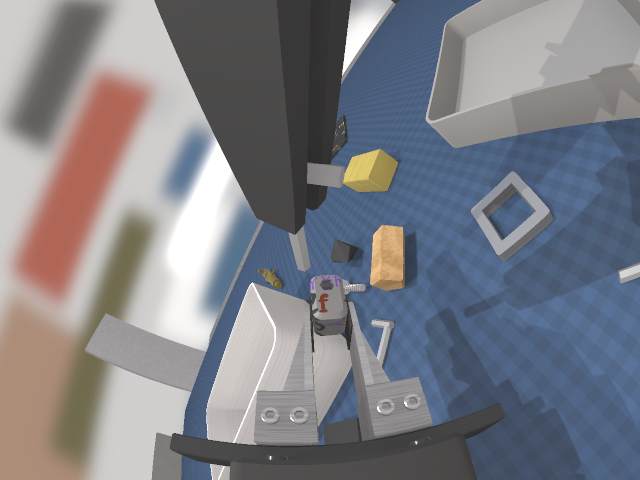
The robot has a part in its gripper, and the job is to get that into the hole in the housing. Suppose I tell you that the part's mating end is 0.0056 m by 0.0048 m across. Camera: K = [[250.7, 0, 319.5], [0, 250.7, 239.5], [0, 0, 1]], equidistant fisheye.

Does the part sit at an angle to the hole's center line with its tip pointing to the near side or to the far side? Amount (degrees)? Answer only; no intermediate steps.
8° to the far side

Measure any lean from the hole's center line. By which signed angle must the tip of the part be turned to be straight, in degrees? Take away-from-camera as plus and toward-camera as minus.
-8°

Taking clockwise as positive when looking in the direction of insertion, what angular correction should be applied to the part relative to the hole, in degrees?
-22°

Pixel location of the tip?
[303, 265]

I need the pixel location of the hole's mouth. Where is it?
[327, 284]

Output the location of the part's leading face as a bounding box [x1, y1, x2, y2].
[296, 260, 310, 271]

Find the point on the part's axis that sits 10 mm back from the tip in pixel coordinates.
[300, 249]

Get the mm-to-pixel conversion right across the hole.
2.4

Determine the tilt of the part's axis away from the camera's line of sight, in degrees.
34

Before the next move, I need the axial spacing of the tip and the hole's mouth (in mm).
13

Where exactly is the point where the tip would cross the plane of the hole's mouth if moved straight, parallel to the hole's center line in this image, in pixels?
[305, 286]

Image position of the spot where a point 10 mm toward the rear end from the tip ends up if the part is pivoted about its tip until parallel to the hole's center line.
[302, 246]

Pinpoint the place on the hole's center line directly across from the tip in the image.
[327, 264]

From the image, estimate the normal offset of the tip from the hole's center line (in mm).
9
